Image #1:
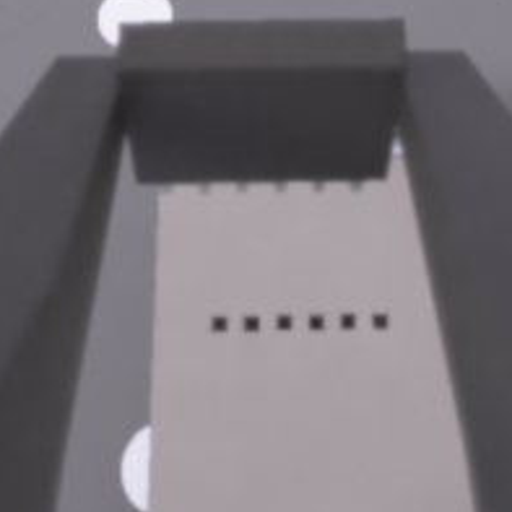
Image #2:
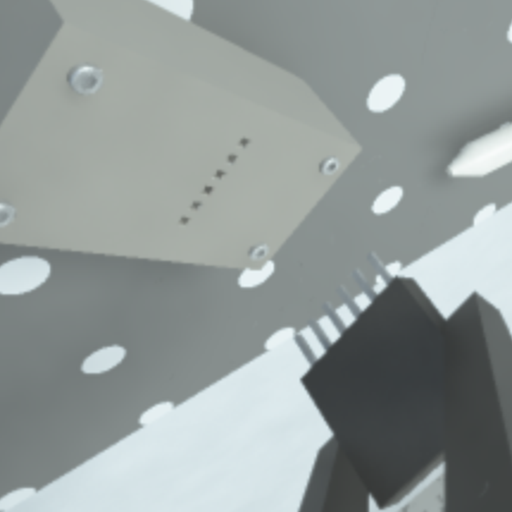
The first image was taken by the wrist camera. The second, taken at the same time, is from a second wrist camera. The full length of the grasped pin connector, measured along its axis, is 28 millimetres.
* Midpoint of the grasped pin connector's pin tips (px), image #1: (261, 187)
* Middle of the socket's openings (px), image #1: (300, 322)
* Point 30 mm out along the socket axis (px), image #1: (307, 213)
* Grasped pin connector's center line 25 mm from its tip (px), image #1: (262, 63)
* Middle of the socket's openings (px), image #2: (213, 183)
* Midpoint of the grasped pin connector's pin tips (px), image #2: (332, 296)
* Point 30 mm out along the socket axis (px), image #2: (306, 319)
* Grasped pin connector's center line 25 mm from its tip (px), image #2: (430, 437)
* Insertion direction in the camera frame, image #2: [-0.58, -0.69, 0.43]
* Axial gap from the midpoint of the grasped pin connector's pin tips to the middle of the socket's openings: 29 mm
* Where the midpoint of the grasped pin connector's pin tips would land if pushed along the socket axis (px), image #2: (240, 168)
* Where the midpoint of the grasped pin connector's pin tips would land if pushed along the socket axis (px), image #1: (262, 295)
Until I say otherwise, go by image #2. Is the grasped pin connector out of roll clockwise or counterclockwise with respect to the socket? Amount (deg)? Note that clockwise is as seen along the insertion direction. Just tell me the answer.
0°
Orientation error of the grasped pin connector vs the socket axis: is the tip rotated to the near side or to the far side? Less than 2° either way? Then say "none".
none
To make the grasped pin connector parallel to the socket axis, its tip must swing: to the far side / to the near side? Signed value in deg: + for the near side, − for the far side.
1
